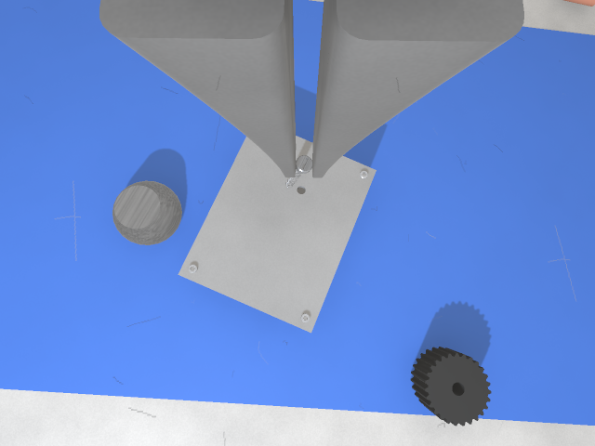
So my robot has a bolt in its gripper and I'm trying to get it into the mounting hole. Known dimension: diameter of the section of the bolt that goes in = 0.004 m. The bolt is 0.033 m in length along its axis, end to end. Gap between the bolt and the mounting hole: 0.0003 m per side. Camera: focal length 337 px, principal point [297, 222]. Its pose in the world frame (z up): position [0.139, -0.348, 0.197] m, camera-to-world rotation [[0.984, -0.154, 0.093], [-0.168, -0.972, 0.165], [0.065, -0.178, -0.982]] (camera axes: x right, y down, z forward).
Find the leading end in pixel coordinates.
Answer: [289, 184]

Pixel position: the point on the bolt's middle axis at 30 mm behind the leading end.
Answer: [303, 165]

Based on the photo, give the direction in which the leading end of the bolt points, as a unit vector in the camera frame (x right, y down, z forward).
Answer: [-0.23, 0.16, 0.96]

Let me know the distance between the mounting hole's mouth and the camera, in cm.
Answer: 17.8 cm

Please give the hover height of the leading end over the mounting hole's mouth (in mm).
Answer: 1.8 mm

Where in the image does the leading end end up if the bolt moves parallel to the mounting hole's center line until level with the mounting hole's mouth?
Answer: [288, 185]

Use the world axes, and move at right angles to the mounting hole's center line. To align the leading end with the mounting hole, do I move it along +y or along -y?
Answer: -y

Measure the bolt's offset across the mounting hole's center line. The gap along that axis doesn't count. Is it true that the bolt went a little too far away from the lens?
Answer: Yes

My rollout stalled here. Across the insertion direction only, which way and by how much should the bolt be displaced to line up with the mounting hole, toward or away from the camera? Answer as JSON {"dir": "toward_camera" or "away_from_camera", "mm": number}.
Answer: {"dir": "toward_camera", "mm": 1.3}

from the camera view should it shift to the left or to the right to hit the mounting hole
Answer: to the right

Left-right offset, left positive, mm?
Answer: 6.9 mm

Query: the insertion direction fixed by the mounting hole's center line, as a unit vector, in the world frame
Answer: [0.00, 0.00, -1.00]

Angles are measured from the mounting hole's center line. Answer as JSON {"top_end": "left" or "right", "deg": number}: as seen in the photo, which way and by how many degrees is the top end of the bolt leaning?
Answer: {"top_end": "right", "deg": 10}

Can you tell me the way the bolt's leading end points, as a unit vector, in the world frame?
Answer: [-0.16, 0.04, -0.99]

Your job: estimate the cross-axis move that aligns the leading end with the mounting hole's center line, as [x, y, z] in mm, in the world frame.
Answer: [6.0, -3.7, 0.0]
